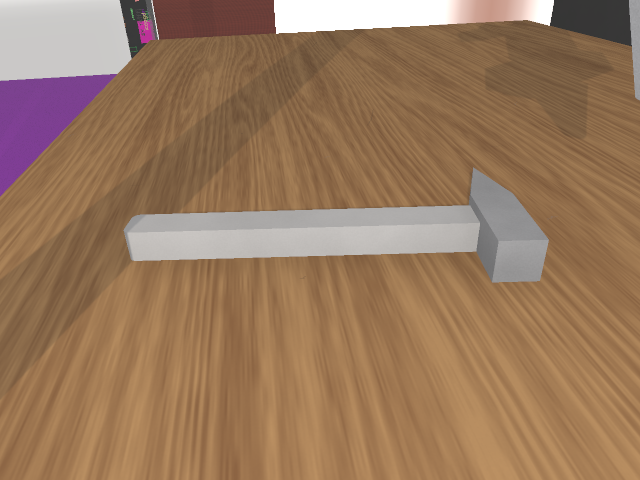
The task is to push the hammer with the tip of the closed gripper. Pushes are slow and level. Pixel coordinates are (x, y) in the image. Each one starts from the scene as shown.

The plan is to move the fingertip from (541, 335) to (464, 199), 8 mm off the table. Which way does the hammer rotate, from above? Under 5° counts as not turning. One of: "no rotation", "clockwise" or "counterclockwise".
counterclockwise

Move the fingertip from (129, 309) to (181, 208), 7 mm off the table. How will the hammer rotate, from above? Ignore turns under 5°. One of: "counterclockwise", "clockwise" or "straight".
clockwise

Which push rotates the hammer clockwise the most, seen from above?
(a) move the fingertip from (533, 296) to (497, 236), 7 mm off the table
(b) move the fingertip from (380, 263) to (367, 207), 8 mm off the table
(b)

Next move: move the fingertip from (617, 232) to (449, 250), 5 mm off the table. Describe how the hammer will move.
It slides, and turns clockwise by about 25° (seen from above).

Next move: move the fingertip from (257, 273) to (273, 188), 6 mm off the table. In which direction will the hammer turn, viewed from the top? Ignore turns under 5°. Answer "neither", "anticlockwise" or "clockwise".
clockwise

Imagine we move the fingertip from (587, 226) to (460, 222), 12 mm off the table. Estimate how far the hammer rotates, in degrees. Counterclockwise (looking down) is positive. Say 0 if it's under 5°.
0

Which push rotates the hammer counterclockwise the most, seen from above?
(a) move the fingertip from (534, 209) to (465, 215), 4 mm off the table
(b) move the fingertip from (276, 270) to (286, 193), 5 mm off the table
(a)
